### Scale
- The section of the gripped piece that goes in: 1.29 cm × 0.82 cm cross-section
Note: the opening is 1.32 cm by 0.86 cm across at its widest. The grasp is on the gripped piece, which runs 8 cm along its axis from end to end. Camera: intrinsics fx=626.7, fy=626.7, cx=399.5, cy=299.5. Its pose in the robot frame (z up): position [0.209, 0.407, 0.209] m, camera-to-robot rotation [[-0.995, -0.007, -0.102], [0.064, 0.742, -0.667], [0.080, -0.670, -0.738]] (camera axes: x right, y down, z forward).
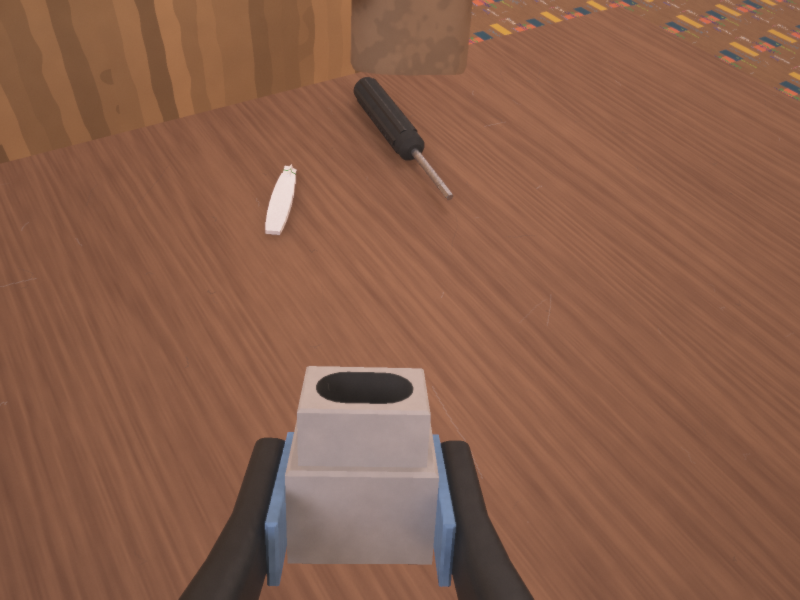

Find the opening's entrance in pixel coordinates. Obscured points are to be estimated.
(364, 387)
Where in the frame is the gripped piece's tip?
(409, 70)
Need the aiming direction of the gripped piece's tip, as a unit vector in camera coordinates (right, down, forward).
[-0.05, 0.90, 0.44]
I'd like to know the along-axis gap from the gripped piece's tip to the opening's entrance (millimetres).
40.6
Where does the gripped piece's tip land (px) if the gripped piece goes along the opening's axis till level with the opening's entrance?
(393, 398)
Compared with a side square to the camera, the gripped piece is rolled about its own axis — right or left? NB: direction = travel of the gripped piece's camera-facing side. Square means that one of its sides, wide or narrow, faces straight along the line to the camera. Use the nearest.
right
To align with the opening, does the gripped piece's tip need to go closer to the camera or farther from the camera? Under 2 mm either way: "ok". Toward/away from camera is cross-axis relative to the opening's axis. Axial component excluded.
farther
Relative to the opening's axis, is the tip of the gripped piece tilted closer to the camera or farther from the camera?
farther
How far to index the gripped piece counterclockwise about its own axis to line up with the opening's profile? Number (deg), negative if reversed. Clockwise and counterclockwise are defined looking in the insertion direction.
-23.3
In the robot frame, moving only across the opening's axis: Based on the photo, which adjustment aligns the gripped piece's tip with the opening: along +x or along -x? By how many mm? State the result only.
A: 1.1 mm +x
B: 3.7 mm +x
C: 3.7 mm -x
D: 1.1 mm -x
B
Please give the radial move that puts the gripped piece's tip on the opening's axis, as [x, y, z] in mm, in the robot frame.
[3.7, -2.7, -1.3]
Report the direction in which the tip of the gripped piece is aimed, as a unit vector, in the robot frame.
[0.00, 0.37, -0.93]
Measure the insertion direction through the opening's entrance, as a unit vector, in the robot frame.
[0.00, 0.44, -0.90]
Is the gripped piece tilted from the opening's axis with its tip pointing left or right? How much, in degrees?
0.3° left
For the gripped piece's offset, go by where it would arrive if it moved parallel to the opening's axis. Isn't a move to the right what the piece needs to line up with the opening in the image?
No
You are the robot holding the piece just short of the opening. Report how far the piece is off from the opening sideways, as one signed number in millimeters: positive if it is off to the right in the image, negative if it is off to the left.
+3.9 mm
